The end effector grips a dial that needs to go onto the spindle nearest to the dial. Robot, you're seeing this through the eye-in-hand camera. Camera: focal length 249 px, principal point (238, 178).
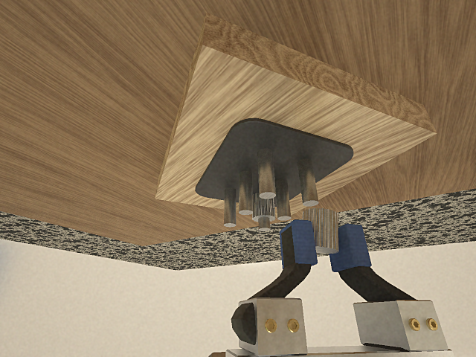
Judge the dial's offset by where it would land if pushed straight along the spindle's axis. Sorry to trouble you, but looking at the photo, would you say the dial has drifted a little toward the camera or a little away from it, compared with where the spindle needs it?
toward
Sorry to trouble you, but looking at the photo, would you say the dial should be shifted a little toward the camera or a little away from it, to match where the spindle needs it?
away
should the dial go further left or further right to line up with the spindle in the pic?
further left
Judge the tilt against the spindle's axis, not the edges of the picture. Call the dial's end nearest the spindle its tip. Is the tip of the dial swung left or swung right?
It's swung right.
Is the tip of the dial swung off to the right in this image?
Yes.
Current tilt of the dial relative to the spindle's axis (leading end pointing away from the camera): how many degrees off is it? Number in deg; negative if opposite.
-1
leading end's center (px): (320, 213)
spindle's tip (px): (310, 203)
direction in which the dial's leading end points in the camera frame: [0.15, -0.90, 0.41]
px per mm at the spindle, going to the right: 1.9
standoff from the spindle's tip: 8.1 mm
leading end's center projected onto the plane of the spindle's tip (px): (317, 198)
